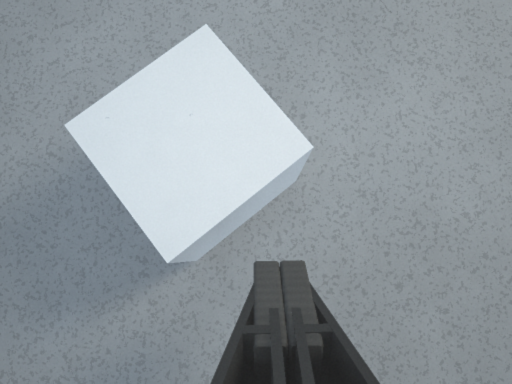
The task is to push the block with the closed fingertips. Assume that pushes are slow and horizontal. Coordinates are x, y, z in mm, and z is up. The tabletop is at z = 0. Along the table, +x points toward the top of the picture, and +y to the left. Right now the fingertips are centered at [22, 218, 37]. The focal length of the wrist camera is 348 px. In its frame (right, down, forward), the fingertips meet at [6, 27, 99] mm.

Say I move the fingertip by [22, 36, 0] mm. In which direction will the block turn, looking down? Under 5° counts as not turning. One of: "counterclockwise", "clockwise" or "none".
clockwise
